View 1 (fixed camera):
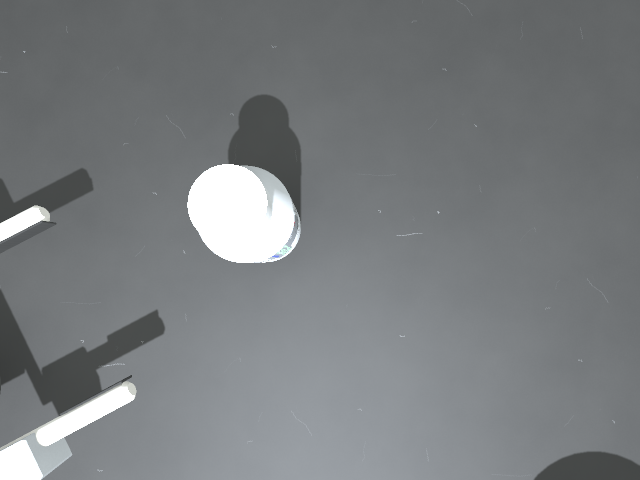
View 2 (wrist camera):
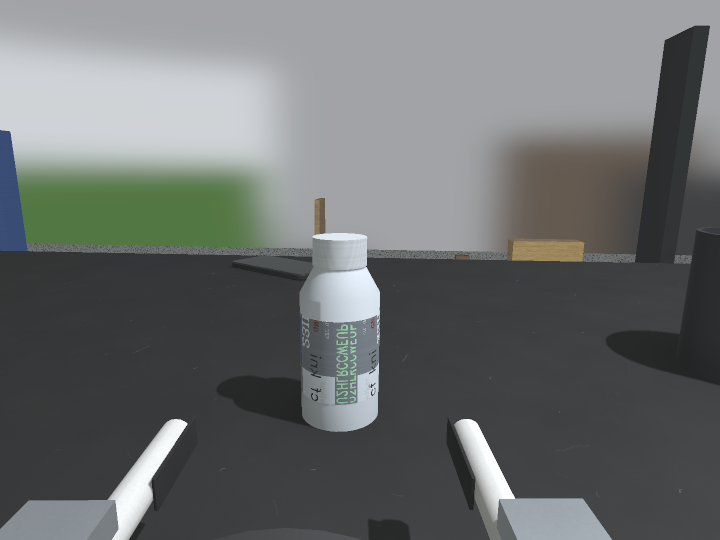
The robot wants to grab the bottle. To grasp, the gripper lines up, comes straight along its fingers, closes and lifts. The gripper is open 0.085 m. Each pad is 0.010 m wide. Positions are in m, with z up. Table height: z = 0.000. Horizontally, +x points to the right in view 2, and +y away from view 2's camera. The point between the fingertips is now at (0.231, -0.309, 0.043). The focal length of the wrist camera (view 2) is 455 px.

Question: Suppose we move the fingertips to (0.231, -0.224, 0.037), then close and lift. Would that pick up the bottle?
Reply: Yes

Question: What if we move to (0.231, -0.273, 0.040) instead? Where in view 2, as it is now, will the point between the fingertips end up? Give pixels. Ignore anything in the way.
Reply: (329, 388)

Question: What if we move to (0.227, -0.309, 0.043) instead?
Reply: (311, 429)

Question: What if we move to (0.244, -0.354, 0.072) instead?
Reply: (362, 422)

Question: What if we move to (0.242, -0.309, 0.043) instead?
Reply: (354, 429)

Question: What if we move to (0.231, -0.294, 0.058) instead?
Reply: (325, 368)

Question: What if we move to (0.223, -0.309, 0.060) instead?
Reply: (297, 382)

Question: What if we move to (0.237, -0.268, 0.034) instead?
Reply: (344, 396)

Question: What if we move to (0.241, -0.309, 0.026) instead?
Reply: (352, 473)
